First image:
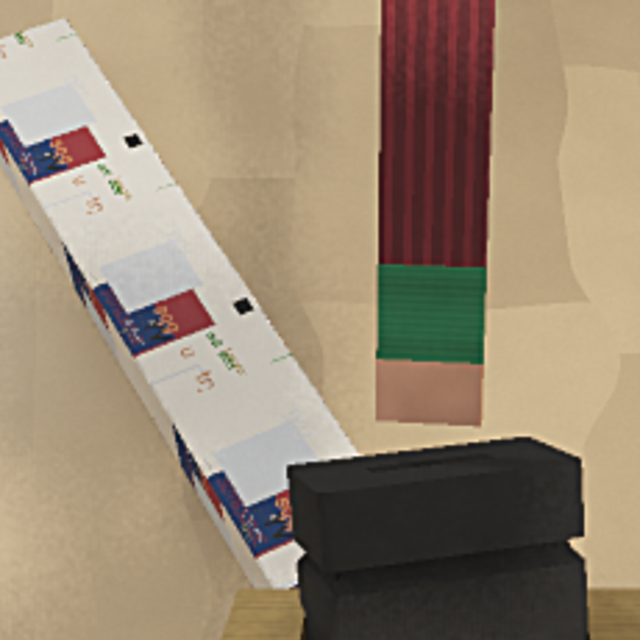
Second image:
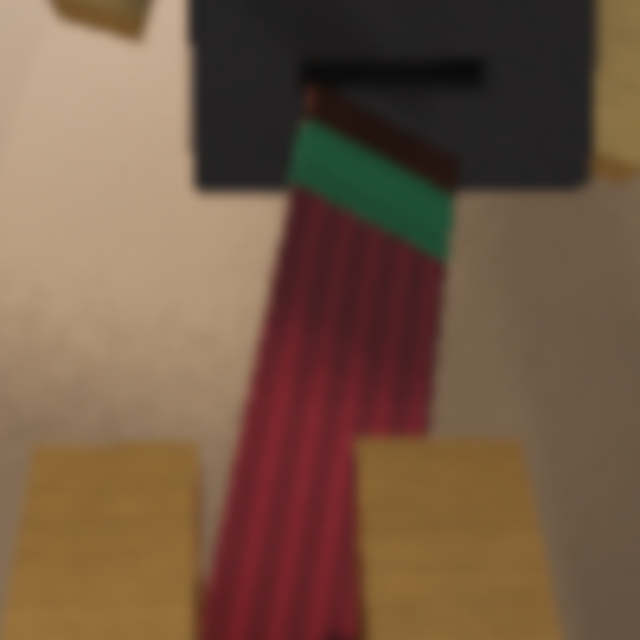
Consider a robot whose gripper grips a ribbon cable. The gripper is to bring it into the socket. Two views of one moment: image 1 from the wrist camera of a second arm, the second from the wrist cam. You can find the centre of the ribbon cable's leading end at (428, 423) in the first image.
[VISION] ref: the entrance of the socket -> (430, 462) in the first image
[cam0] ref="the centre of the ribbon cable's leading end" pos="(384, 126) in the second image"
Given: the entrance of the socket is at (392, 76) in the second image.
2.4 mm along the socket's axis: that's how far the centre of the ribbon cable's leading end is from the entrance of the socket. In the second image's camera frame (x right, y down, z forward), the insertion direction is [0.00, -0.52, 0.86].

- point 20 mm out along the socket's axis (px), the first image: (407, 138)
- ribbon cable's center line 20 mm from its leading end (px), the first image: (435, 98)
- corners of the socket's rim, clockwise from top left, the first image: (370, 468), (483, 454), (489, 457), (375, 471)
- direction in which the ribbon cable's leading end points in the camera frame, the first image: [-0.03, 0.96, 0.29]
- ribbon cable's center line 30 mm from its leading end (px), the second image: (330, 469)
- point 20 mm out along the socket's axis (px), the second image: (411, 283)
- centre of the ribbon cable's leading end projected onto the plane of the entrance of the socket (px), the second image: (382, 104)
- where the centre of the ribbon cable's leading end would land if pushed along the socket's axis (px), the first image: (431, 459)

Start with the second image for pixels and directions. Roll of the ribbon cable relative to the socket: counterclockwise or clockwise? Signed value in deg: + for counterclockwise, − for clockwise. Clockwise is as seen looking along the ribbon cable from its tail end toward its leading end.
-29

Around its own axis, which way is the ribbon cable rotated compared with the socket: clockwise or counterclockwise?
clockwise

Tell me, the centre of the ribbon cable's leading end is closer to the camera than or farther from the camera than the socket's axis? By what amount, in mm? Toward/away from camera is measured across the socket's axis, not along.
farther, 1.2 mm

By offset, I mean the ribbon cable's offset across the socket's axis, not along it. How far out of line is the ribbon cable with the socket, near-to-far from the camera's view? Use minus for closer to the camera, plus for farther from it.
+1.2 mm

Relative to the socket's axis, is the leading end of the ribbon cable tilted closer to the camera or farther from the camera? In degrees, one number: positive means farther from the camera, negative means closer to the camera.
+1

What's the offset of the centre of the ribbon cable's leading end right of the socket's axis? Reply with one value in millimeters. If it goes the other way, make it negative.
-0.5

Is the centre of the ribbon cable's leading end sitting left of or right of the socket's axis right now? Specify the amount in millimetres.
left, 0.5 mm

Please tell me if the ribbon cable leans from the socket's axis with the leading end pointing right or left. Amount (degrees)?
right, 5°

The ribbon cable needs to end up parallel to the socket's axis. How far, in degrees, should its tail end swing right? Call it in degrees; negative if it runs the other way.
+5

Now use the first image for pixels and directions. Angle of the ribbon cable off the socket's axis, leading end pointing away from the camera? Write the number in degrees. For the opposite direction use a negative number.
-1
